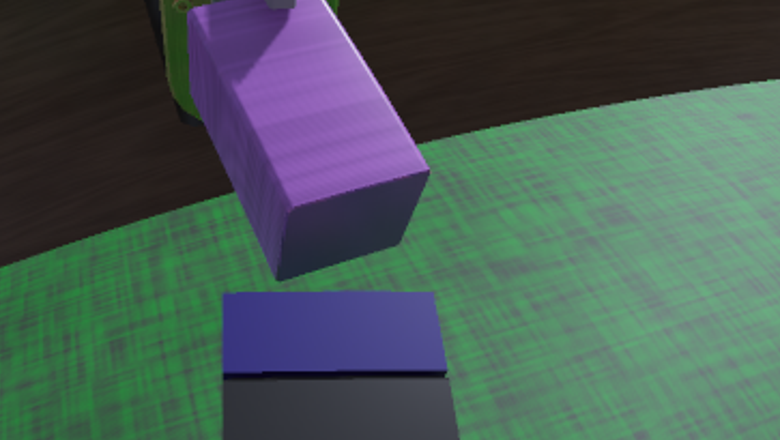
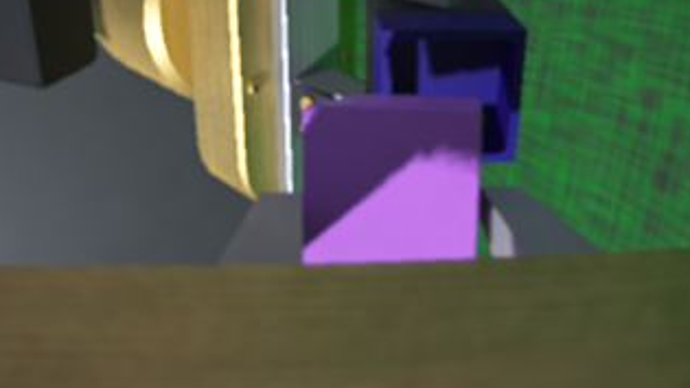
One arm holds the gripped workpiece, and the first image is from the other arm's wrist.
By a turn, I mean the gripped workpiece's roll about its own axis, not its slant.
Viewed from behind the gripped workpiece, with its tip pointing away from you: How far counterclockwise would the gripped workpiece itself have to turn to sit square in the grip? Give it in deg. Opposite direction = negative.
2.3
